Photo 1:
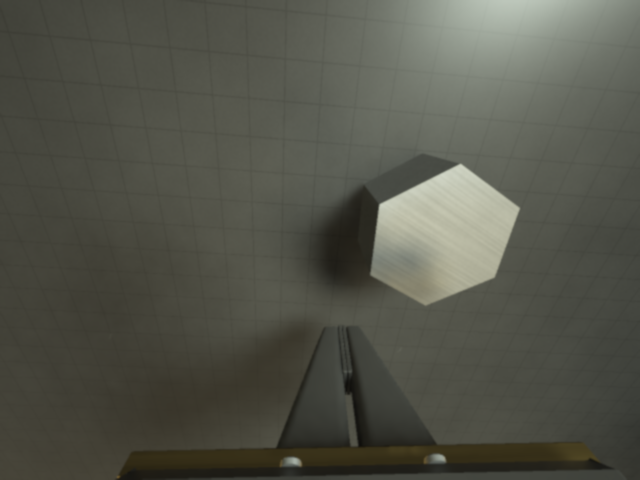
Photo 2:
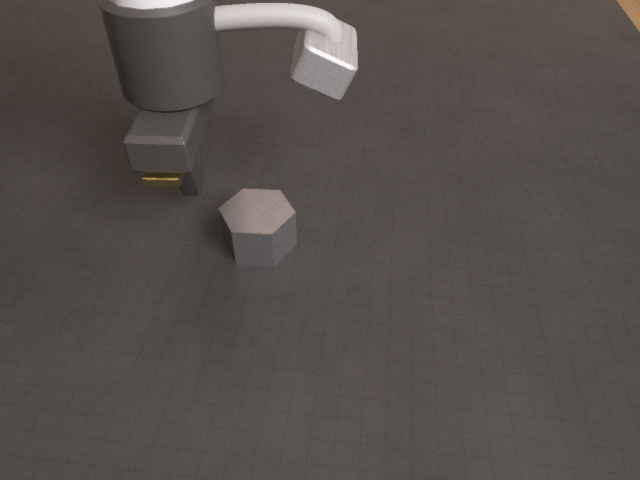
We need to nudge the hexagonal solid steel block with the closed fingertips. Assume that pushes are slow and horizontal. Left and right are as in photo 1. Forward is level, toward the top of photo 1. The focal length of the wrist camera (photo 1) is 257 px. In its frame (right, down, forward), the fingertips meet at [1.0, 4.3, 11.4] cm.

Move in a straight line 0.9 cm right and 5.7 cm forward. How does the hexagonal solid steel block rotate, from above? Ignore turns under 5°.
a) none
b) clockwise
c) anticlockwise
b
